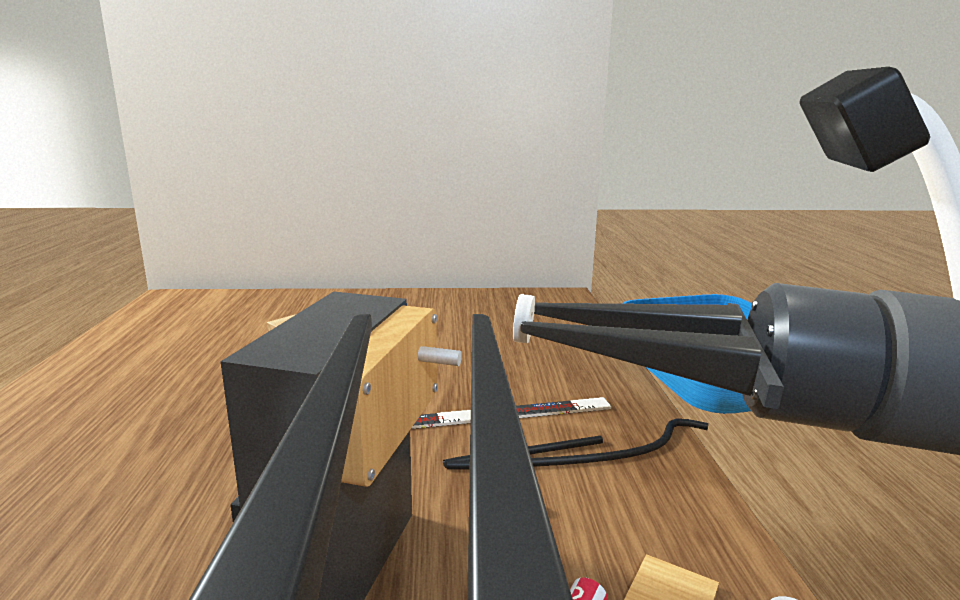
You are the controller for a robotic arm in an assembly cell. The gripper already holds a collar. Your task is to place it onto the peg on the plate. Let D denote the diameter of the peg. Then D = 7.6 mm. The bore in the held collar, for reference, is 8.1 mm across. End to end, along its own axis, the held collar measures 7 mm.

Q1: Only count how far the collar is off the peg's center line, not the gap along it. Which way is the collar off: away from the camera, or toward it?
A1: away

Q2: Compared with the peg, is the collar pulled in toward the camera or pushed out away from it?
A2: Pushed out

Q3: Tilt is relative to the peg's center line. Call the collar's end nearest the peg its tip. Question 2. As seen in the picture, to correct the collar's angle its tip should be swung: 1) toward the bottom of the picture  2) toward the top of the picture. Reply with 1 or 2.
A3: 1

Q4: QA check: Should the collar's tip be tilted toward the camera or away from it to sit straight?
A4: The tip should be tilted 3° away from the camera.

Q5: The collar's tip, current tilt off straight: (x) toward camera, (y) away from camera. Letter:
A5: x

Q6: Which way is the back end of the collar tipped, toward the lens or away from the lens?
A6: Away from the lens

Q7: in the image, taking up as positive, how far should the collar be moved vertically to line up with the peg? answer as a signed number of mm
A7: -23.0 mm

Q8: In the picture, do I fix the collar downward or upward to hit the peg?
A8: Fix it downward in the picture.

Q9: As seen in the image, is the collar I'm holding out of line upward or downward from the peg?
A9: upward
